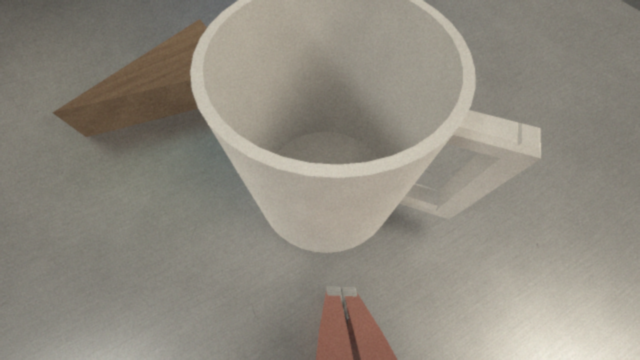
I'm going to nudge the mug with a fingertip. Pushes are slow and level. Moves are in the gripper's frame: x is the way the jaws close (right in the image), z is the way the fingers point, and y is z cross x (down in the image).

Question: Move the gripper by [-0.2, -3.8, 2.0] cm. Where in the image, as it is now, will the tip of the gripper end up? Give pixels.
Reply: [337, 212]

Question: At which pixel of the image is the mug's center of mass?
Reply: [338, 154]

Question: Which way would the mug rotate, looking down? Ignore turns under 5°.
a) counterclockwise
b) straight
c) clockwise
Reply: b

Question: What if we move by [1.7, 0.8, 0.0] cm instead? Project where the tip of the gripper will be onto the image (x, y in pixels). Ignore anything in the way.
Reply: [374, 316]

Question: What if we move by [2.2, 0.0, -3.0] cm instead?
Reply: [407, 342]

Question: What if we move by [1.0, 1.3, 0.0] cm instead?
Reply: [360, 326]

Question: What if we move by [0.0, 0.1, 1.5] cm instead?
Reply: [338, 287]
